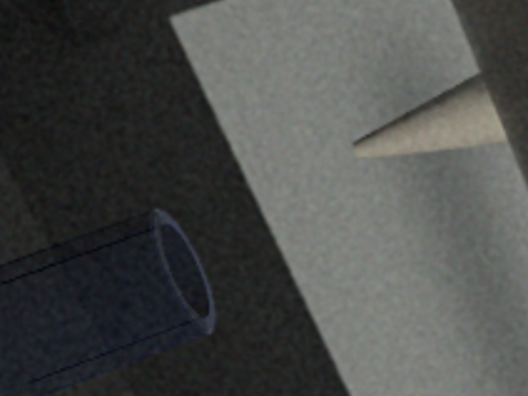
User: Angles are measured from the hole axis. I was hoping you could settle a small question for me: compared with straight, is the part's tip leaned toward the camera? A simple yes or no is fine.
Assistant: Yes
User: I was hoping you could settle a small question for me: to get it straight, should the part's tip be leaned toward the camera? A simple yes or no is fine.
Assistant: No
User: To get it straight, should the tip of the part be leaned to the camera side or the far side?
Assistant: Lean it 3° to the far side.
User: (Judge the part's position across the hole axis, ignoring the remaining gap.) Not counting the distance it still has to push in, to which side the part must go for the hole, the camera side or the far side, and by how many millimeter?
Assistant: To the far side, 2.7 mm.
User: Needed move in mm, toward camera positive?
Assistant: -2.7 mm
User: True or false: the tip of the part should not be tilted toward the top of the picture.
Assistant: True
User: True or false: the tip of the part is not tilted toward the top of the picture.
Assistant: False
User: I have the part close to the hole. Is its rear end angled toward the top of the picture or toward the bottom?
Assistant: Bottom
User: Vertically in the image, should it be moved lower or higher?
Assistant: Lower
